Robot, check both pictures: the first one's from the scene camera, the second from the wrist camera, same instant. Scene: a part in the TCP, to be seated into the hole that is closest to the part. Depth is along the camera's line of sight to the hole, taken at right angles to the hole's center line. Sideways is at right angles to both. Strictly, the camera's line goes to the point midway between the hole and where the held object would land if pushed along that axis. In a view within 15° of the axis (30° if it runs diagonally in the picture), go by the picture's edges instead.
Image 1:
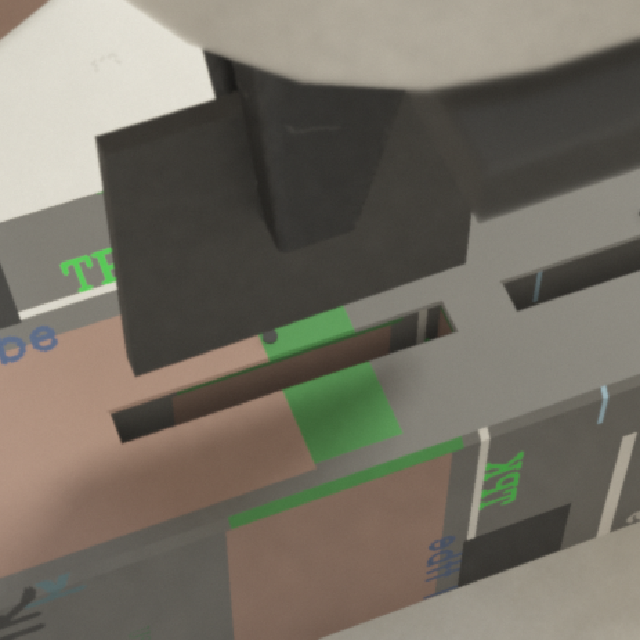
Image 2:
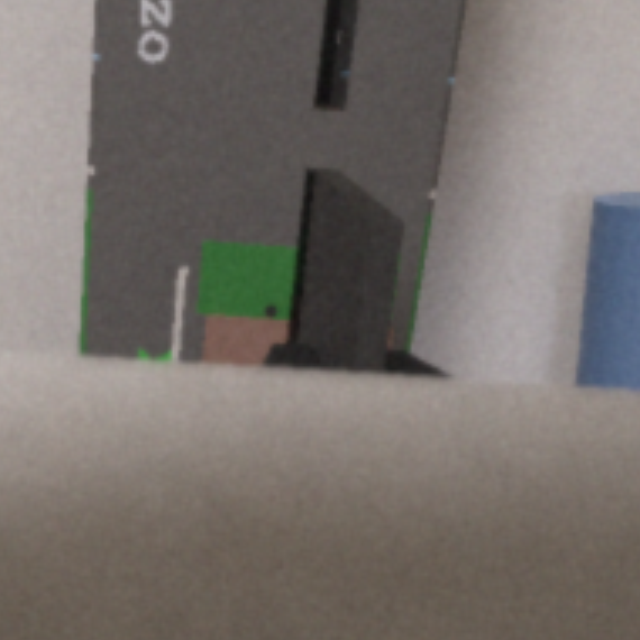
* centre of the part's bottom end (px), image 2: (310, 319)
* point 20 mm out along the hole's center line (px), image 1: (283, 285)
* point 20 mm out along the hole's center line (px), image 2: (320, 350)
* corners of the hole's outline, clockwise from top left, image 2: (307, 169), (337, 171), (302, 444), (275, 442)
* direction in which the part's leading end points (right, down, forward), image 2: [0.06, -0.31, 0.95]
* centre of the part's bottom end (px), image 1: (299, 310)
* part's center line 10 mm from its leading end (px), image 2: (319, 338)
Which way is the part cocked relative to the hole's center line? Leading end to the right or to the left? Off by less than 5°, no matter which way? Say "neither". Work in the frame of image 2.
neither
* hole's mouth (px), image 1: (285, 371)
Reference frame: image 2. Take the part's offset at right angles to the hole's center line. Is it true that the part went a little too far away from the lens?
No
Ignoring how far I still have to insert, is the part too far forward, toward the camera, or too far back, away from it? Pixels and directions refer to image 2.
It's too far forward.
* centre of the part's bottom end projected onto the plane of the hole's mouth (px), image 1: (299, 360)
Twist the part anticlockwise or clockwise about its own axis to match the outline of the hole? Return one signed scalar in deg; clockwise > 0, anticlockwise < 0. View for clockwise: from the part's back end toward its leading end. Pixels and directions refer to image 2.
1
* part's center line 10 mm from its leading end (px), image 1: (298, 265)
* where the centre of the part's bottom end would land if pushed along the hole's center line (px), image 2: (301, 299)
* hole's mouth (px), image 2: (304, 313)
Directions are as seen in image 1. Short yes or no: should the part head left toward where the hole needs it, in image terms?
Yes
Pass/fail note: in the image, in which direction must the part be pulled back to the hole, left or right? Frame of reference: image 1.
Left
